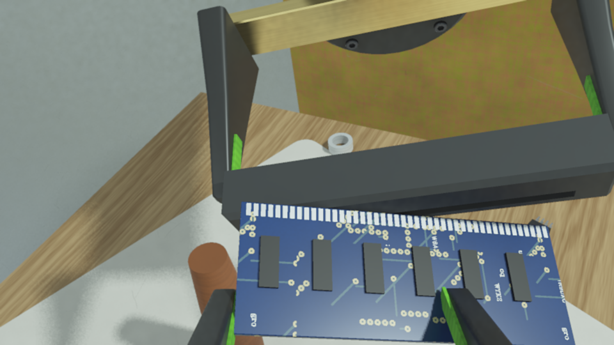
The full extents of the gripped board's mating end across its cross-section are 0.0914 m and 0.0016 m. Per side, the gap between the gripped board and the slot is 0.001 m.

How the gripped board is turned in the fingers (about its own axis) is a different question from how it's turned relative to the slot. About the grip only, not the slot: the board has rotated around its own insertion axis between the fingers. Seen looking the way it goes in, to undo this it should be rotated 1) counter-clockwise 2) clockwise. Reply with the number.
1

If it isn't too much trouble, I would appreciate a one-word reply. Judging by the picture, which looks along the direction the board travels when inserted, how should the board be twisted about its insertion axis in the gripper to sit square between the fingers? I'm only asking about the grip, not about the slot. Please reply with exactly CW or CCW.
CCW

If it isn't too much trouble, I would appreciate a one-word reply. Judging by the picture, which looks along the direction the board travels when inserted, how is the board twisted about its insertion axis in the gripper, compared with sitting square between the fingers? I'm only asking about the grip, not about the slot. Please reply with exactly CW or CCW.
CW

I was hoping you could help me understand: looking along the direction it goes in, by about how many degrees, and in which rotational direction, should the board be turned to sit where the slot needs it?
27° counterclockwise

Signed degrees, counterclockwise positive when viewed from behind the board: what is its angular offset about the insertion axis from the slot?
-27
